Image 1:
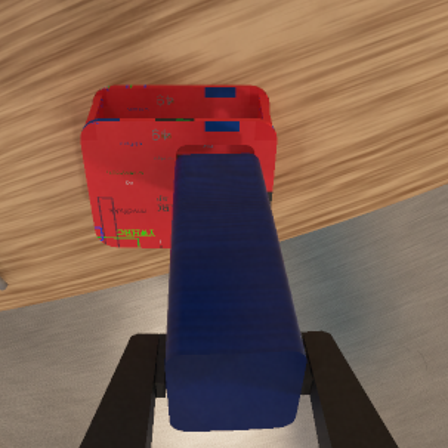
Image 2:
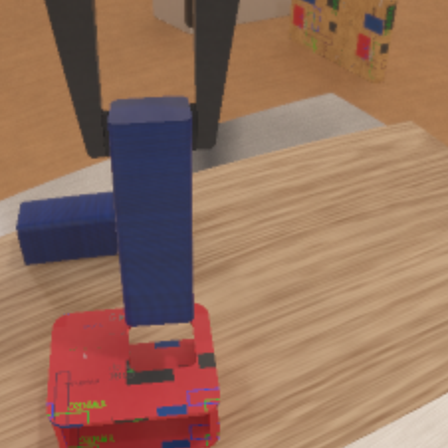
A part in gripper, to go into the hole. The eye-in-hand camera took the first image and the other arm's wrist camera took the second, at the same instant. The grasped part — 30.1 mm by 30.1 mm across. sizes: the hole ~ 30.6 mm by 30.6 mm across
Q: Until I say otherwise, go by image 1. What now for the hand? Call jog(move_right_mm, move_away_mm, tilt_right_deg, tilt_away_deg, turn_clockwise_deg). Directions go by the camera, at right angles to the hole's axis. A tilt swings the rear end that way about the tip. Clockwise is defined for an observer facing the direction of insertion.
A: jog(-0.6, 7.5, -1, 8, 0)
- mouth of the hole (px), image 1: (215, 176)
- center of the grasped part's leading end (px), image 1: (217, 190)
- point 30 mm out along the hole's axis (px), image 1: (216, 228)
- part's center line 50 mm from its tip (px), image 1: (225, 280)
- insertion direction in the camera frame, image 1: [0.00, -0.49, 0.87]
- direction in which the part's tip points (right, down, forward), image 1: [-0.02, -0.36, 0.93]
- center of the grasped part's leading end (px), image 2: (158, 304)
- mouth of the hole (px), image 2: (161, 343)
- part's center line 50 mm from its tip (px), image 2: (153, 204)
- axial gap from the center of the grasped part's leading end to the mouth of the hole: 18.0 mm
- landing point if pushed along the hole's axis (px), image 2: (161, 332)
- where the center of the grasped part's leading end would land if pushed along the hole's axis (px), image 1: (216, 161)
